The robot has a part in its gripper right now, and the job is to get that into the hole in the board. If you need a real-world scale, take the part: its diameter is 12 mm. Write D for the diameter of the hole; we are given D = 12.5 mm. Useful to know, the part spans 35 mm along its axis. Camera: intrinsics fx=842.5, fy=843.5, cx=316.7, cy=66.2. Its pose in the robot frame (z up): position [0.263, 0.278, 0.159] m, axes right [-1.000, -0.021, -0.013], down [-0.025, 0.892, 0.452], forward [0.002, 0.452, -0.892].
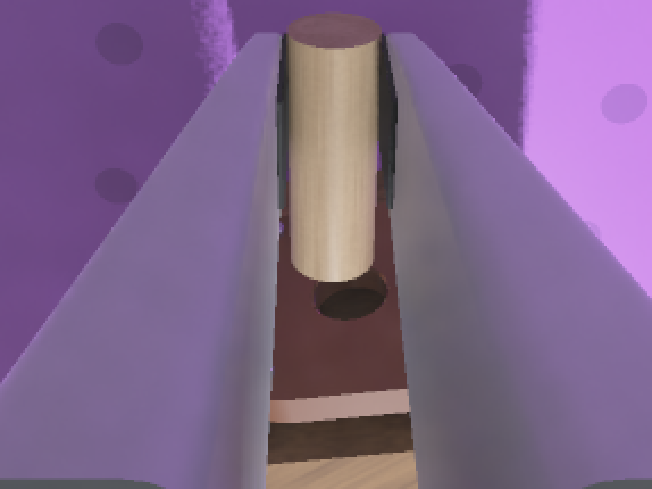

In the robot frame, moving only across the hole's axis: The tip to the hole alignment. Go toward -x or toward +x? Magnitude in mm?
0 mm
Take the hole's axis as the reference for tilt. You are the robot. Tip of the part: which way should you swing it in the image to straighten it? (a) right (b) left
a
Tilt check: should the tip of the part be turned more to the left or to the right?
right
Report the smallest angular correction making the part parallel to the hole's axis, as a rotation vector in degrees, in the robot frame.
[-2, 0, 9]
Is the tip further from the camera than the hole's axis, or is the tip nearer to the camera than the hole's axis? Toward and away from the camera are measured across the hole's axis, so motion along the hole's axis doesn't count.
nearer
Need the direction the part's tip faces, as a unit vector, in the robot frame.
[-0.02, 1.00, 0.04]
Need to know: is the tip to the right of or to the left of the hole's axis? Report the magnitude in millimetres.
left, 2 mm
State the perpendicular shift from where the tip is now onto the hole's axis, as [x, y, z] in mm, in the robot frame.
[-0.3, -0.1, -12.6]
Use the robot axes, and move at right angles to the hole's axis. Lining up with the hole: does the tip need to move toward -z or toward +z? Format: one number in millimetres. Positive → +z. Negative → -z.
-13
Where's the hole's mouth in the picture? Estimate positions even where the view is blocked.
(349, 291)
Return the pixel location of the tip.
(332, 255)
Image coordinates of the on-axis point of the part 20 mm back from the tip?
(333, 133)
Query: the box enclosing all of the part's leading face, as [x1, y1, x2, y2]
[290, 230, 373, 281]
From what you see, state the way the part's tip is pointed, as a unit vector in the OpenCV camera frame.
[0.00, 0.91, 0.42]
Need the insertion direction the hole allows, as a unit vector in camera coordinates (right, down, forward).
[0.15, 0.88, 0.44]
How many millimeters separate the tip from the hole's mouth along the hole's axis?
18 mm
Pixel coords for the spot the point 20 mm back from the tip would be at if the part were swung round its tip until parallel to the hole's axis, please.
(310, 137)
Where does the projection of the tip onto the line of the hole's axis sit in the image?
(334, 202)
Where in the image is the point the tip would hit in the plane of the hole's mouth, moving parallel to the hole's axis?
(349, 348)
